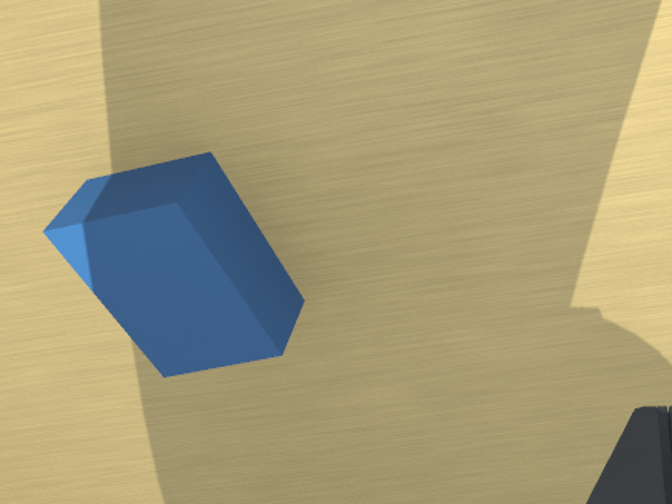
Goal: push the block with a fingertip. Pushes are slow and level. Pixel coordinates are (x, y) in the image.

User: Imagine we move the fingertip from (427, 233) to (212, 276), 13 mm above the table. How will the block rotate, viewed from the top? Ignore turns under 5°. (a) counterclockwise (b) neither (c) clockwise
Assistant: b
